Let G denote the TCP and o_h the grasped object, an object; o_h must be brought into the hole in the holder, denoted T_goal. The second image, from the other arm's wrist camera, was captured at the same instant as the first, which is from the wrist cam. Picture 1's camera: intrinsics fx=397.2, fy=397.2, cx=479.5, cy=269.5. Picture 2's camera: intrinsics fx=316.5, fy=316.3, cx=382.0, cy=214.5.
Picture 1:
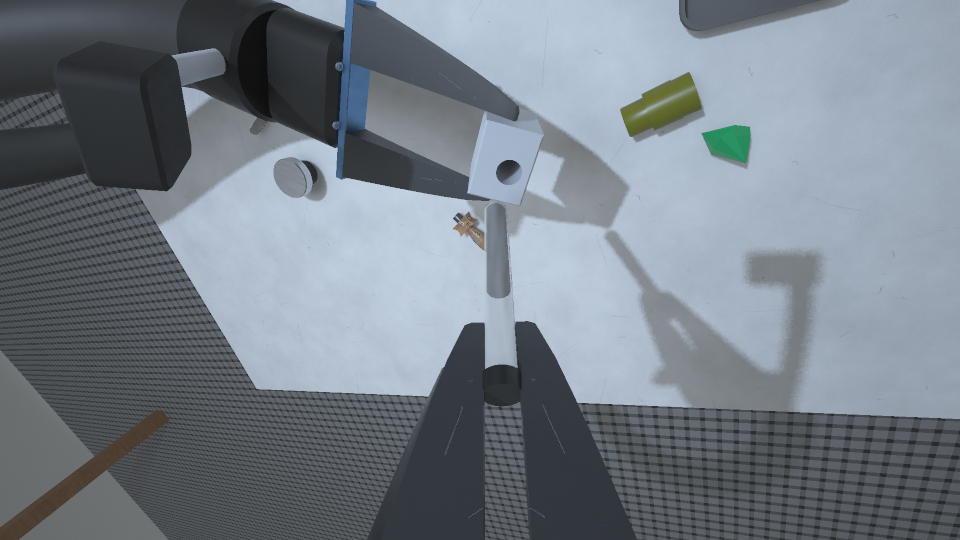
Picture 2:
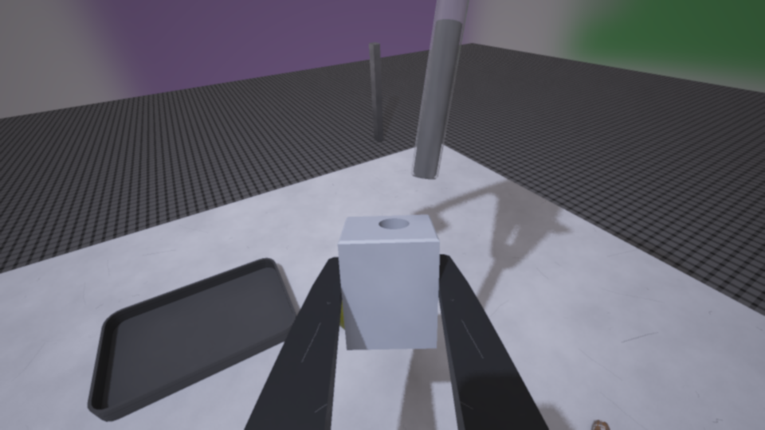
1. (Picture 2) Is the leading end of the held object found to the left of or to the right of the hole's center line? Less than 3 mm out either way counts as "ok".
Right

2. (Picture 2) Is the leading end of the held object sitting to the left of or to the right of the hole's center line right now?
Right

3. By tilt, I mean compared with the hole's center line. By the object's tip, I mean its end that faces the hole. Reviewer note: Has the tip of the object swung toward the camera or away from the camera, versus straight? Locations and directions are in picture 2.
The tip has swung 3.7° toward the camera.

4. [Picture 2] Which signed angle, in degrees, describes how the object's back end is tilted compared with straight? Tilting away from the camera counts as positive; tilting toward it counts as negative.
+3.7°

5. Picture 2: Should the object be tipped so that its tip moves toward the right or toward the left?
Its tip should move toward the right.

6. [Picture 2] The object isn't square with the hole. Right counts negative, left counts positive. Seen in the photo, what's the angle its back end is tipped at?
-8.6°

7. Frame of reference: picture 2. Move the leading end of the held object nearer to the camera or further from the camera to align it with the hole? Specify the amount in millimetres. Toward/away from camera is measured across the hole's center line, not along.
3.1 mm further
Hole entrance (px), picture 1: [509, 172]
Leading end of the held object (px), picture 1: [495, 209]
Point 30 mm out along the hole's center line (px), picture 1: [511, 194]
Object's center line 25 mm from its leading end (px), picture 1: [496, 240]
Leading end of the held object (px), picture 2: [424, 177]
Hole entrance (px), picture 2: [393, 223]
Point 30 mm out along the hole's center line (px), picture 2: [392, 157]
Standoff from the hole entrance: 22.0 mm
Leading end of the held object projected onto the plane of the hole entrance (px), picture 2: [423, 226]
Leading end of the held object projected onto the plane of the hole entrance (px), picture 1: [495, 192]

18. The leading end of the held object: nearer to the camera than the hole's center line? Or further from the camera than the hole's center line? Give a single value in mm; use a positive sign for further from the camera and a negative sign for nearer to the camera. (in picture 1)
10.8

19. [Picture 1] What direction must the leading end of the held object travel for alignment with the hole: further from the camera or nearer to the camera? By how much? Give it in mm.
10.8 mm nearer
